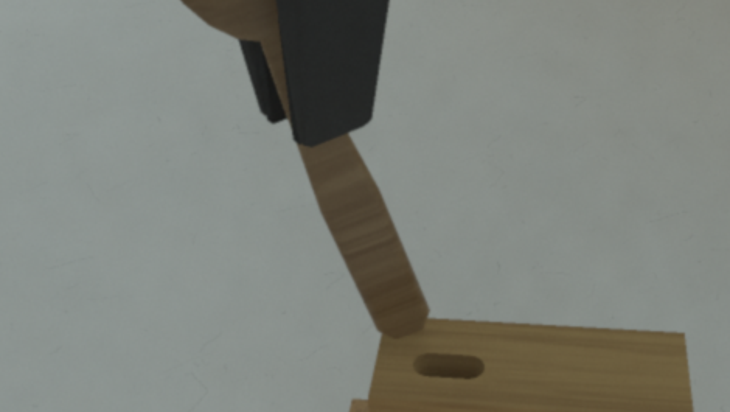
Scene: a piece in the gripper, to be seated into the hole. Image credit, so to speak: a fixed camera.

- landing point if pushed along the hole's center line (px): (408, 334)

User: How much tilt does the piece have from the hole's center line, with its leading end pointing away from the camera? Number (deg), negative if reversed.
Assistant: +1

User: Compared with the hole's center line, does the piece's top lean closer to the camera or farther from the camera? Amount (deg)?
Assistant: closer, 1 degree
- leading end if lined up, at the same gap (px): (448, 361)
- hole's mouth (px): (448, 365)

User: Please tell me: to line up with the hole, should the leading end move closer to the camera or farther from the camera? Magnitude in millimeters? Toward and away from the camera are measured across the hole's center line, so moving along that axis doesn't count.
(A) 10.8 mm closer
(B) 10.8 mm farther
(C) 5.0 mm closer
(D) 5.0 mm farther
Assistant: A

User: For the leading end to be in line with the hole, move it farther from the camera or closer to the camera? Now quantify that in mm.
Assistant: closer, 10.8 mm
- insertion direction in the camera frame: [0.03, 0.74, 0.68]

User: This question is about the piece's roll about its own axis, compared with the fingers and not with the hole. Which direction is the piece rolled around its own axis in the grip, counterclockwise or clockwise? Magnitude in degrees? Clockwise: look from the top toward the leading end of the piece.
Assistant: clockwise, 25 degrees
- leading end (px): (408, 330)
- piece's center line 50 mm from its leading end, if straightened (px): (400, 145)

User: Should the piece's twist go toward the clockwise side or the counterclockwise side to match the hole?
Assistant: clockwise

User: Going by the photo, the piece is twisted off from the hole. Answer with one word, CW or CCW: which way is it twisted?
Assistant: CCW
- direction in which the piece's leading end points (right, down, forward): [0.31, 0.68, 0.66]
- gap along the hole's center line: 1.3 mm
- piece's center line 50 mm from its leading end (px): (331, 158)
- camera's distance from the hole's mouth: 22.8 cm

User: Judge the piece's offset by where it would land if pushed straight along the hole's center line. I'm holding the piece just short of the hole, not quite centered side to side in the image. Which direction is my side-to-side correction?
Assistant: Rightward.

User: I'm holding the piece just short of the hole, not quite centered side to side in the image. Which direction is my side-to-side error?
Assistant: Leftward.

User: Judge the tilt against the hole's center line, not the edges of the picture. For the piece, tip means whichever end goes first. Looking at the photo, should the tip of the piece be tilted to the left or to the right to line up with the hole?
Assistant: To the left.

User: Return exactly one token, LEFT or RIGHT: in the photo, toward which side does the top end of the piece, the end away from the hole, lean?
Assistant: LEFT
